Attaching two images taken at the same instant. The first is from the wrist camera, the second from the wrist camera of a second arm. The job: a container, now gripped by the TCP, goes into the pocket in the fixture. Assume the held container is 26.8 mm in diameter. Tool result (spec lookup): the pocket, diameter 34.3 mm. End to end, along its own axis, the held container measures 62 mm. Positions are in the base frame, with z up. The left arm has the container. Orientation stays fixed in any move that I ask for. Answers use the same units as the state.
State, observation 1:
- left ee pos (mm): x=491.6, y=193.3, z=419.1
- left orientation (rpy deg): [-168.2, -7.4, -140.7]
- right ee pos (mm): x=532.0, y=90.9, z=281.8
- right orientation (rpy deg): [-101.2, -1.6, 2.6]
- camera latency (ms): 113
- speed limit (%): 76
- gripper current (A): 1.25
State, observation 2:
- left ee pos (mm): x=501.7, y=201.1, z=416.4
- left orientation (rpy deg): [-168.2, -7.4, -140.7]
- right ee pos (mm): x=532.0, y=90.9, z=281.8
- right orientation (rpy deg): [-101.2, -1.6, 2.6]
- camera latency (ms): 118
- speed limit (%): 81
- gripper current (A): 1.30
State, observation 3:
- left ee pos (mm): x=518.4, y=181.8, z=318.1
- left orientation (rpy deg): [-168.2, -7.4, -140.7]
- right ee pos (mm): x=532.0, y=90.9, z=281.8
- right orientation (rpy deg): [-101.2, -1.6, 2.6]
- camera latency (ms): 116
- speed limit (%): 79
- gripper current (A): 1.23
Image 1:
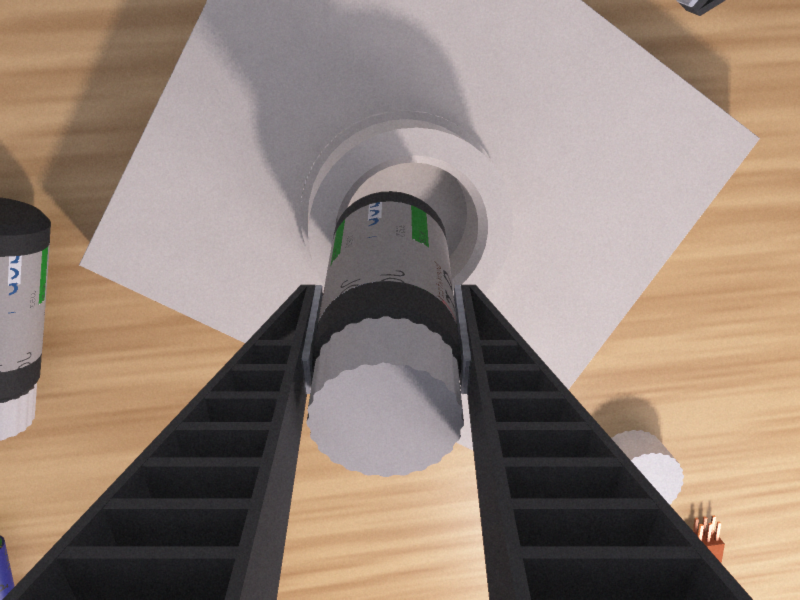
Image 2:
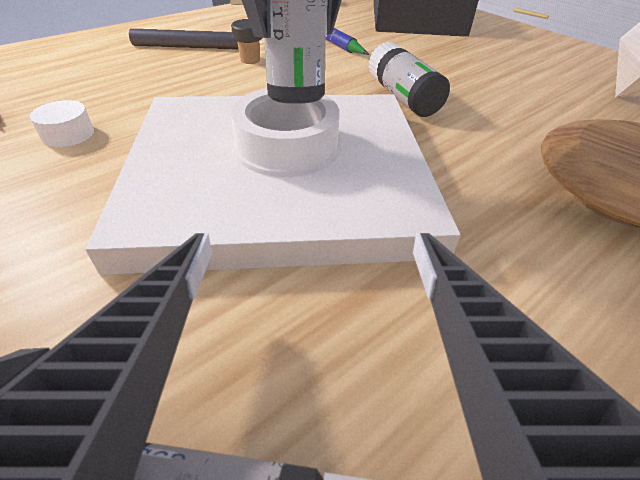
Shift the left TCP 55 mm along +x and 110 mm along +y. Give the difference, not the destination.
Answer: x=55.0, y=110.0, z=0.0
